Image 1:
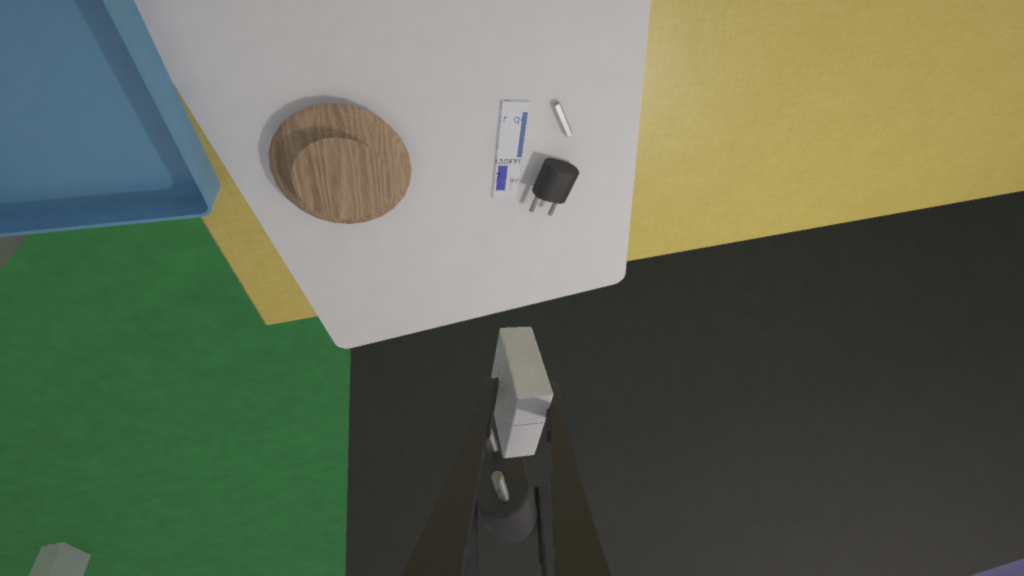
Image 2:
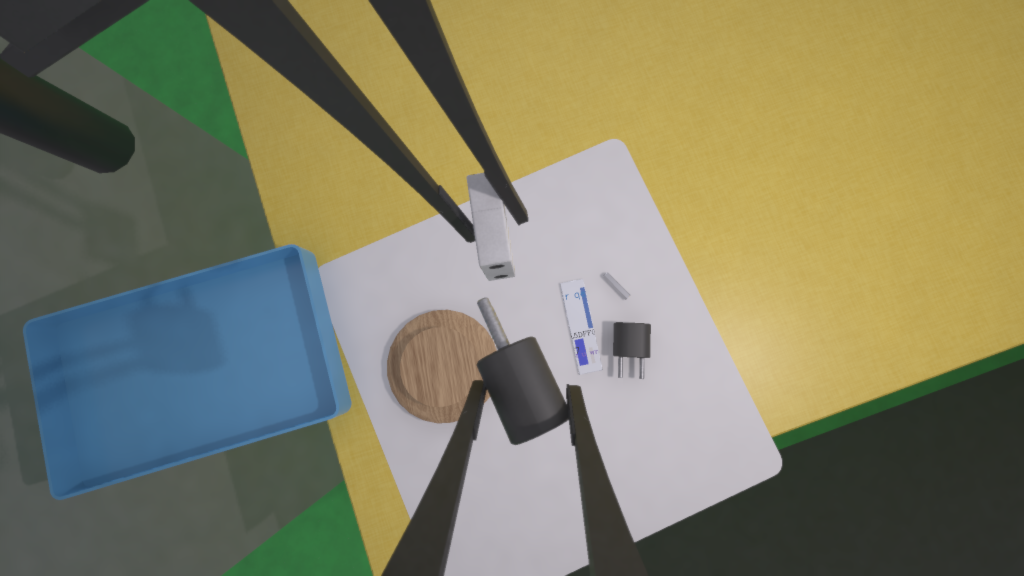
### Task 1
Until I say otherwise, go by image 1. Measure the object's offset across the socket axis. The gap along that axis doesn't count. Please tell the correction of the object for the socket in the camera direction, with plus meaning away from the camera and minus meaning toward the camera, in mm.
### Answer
+7.7 mm

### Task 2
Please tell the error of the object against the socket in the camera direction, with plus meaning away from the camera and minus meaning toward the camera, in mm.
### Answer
-7.7 mm

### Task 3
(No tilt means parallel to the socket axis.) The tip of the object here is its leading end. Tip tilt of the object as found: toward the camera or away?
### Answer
As found, the tip is tilted 5.2° toward the camera.

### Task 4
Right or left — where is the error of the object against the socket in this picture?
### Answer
Left

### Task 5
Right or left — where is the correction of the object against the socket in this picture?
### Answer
Right

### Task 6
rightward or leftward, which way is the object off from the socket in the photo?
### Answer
leftward

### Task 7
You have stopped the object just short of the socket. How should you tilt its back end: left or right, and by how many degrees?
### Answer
Left, 15.4°
